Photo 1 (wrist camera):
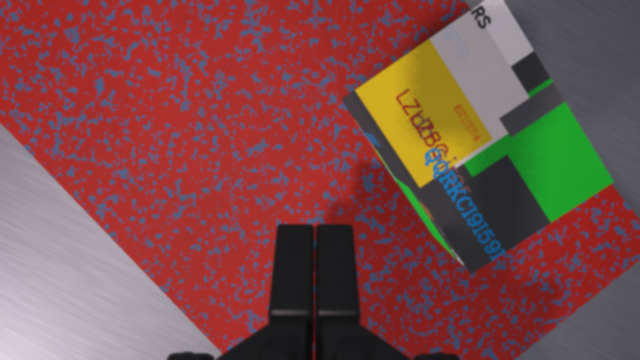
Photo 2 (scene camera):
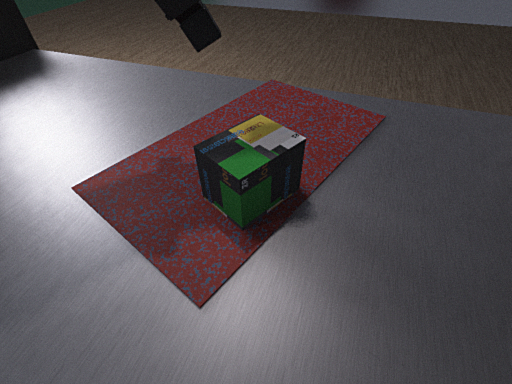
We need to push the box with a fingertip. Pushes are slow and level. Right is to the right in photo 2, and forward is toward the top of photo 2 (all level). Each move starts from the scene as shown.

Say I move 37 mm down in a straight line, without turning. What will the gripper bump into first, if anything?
Nothing

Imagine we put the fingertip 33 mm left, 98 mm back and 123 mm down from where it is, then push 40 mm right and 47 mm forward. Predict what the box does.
It slides, and turns clockwise by about 30° (seen from above).

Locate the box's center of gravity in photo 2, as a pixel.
(251, 169)

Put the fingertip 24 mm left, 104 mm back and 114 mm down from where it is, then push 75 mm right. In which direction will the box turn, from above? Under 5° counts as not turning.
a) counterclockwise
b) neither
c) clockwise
a

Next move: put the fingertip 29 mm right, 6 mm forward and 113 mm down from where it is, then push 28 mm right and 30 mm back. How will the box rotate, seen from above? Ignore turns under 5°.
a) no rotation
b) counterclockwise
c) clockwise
c

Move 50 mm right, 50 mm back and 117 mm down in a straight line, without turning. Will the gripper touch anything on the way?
Yes.

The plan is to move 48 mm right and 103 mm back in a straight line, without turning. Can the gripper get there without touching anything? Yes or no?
Yes

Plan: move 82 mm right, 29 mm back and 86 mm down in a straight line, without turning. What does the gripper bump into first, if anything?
The box
